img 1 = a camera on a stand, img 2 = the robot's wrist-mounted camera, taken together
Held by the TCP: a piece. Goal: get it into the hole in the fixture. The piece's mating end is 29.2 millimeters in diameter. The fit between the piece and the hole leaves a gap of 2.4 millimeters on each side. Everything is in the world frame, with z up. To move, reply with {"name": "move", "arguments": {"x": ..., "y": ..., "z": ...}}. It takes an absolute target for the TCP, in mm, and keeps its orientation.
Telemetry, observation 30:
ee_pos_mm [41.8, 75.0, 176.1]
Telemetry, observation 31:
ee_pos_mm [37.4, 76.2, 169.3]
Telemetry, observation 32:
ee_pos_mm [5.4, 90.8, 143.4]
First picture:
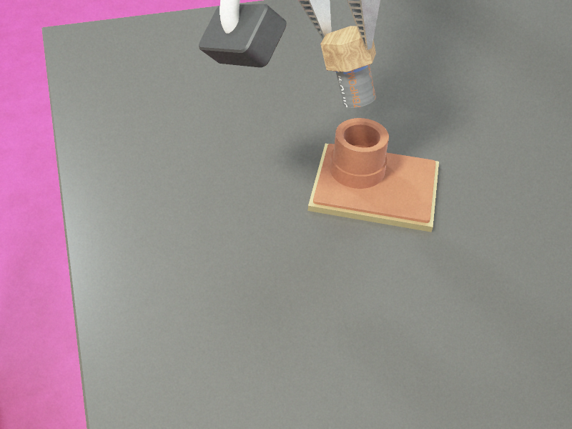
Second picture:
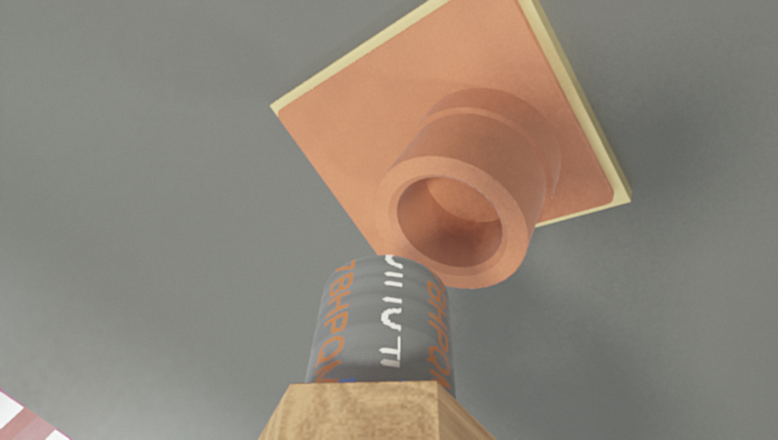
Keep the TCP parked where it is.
{"name": "move", "arguments": {"x": 5.4, "y": 90.8, "z": 143.4}}

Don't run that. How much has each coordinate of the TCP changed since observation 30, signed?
[-36.4, 15.8, -32.7]
